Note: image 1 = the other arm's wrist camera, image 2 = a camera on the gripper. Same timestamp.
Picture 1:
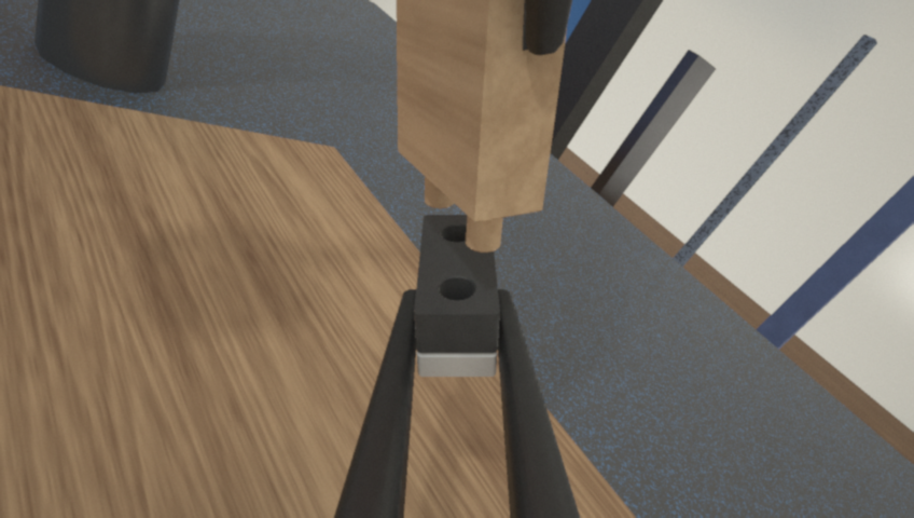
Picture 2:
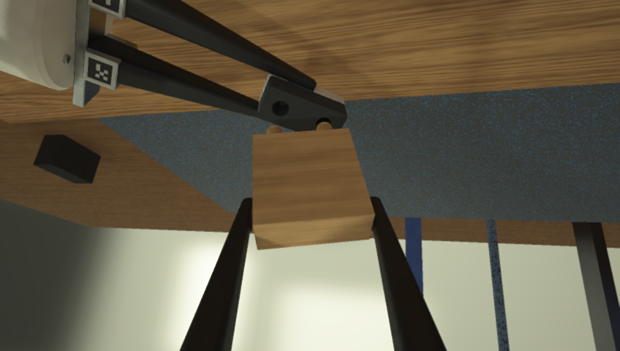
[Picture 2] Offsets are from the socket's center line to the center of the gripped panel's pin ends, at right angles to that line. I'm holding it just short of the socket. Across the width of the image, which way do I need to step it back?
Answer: To the right.
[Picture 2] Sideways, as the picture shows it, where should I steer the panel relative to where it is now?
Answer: Further right
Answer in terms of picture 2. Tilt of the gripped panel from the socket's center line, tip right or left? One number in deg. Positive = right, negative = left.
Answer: -4
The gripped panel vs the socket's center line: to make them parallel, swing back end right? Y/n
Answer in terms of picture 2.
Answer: no
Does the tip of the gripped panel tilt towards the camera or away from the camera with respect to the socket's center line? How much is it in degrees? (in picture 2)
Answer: towards, 5°
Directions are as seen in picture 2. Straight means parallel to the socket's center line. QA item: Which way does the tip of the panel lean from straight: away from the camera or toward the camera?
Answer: The tip leans 5° toward the camera.
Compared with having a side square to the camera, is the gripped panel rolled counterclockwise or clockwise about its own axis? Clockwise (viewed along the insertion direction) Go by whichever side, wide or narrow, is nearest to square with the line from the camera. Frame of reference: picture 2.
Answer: clockwise
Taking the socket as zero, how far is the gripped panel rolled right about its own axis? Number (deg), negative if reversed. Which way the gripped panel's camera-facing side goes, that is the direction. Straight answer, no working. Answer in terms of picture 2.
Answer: -25
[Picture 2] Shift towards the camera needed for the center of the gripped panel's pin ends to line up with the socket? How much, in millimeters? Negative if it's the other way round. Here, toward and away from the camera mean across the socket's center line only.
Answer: -0.3
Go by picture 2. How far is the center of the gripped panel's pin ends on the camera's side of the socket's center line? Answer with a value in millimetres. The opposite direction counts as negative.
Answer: 0.3
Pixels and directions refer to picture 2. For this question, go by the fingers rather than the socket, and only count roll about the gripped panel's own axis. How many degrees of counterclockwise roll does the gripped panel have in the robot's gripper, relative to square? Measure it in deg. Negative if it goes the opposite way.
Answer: 0
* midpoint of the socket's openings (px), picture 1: (456, 258)
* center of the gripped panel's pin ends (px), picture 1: (459, 222)
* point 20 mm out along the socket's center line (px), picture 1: (456, 196)
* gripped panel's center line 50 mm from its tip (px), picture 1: (469, 20)
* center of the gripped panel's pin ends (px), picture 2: (299, 129)
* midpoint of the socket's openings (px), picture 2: (302, 116)
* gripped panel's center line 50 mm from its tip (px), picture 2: (309, 197)
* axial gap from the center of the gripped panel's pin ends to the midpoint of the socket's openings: 13.2 mm
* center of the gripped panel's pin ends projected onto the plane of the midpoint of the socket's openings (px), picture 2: (298, 116)
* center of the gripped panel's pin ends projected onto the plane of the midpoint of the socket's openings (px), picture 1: (459, 262)
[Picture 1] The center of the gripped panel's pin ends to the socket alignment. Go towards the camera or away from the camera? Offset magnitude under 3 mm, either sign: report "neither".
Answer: neither
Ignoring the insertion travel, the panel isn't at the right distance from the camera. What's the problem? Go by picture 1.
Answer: It's too close to the camera.
